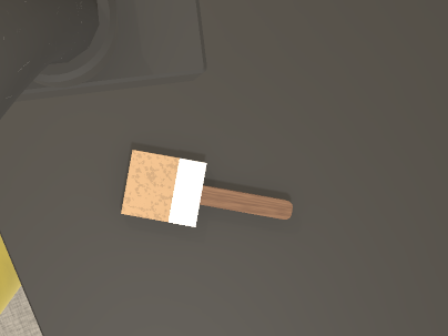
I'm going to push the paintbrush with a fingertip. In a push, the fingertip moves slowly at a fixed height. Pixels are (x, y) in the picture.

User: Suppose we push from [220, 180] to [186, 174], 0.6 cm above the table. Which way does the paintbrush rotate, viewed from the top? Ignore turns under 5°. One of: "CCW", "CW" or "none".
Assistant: CCW
